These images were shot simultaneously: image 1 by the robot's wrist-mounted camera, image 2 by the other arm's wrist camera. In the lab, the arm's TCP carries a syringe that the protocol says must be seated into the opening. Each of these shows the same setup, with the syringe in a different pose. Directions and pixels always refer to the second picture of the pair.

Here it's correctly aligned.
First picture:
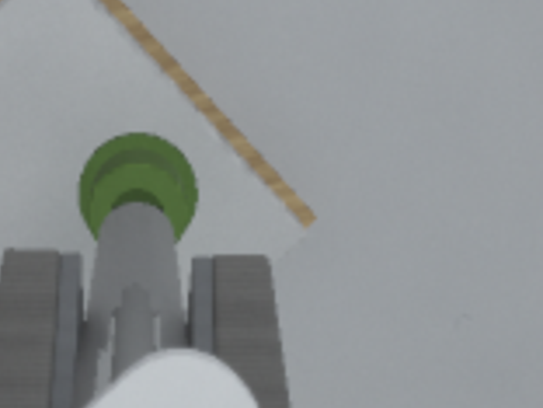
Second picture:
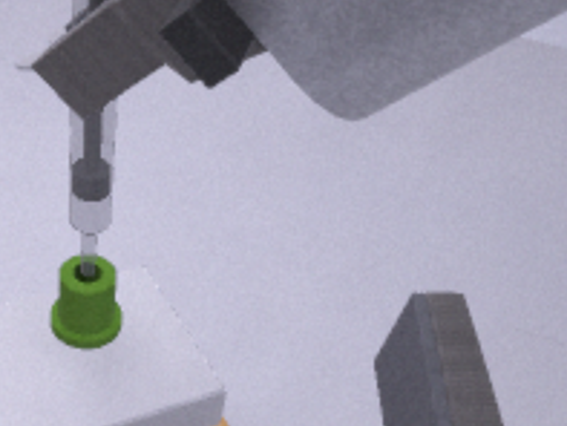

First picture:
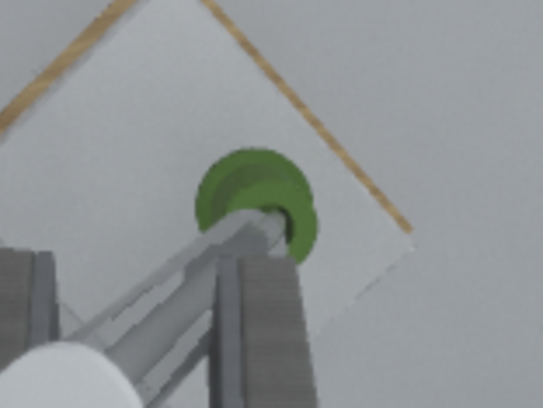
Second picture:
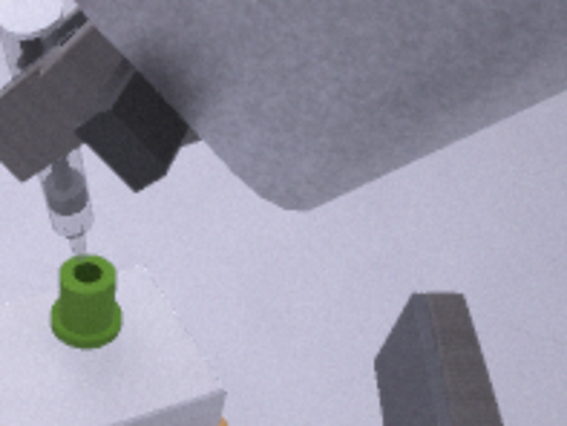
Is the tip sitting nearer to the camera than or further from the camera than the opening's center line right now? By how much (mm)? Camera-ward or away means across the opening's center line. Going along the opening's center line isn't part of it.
further, 0.5 mm
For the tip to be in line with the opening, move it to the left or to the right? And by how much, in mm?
right, 1.8 mm
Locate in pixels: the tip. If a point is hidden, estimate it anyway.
[80, 255]
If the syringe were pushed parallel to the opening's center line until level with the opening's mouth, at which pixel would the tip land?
[80, 271]
